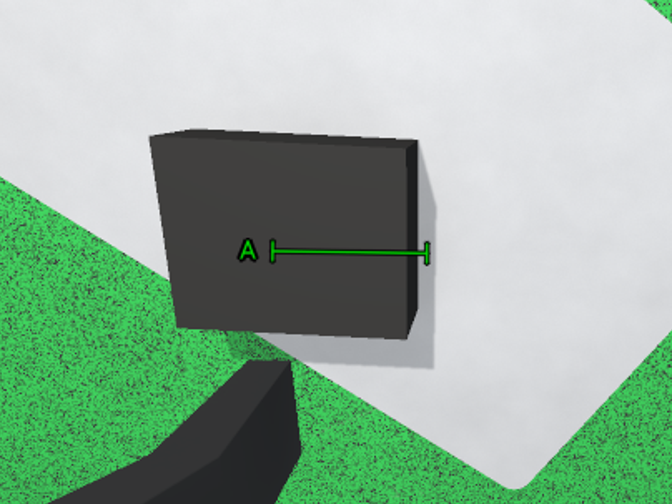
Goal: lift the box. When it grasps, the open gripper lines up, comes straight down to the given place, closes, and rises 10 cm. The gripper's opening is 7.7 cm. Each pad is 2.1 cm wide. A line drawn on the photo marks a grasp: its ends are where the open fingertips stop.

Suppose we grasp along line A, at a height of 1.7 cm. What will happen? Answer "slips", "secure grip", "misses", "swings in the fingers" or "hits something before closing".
hits something before closing
